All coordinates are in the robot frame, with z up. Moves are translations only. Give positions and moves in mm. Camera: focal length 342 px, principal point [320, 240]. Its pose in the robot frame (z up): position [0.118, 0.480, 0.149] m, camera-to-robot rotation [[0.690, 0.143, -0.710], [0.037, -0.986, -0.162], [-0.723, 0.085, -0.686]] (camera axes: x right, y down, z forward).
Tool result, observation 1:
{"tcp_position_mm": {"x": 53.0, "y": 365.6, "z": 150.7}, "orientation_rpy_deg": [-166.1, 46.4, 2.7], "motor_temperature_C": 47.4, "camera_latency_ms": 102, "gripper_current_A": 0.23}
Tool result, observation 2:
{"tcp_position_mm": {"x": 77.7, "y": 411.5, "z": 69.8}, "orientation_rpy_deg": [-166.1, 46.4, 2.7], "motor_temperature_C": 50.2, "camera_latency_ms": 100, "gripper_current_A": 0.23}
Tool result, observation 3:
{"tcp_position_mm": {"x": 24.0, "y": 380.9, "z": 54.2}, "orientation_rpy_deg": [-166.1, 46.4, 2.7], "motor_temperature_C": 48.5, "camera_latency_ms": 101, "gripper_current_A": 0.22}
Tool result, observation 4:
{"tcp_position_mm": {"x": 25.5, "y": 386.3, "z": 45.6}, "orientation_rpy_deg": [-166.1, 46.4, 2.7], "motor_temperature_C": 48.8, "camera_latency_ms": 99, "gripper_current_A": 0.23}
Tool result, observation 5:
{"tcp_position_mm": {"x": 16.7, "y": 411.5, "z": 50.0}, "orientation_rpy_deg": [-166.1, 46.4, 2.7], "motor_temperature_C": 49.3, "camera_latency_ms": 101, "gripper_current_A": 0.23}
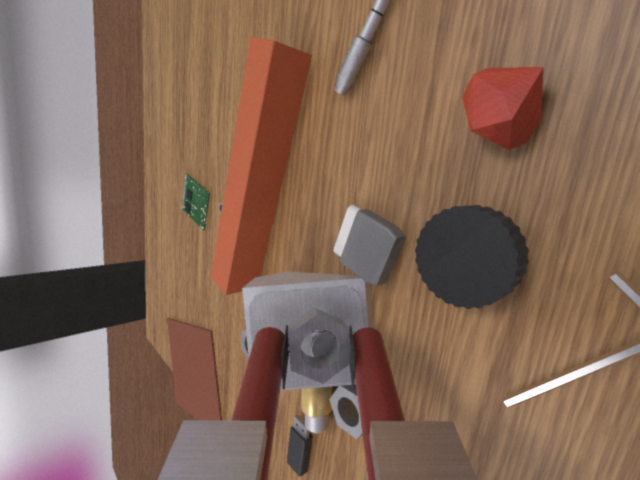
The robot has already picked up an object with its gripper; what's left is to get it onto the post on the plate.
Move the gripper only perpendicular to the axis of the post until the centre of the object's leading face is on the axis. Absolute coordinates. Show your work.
Now at {"x": 16.7, "y": 411.5, "z": 50.0}
Move by {"x": 4.2, "y": -5.6, "z": -3.4}
x: 16.7 + 4.2 = 20.9
y: 411.5 - 5.6 = 405.9
z: 50.0 - 3.4 = 46.6
Answer: {"x": 20.9, "y": 405.9, "z": 46.6}
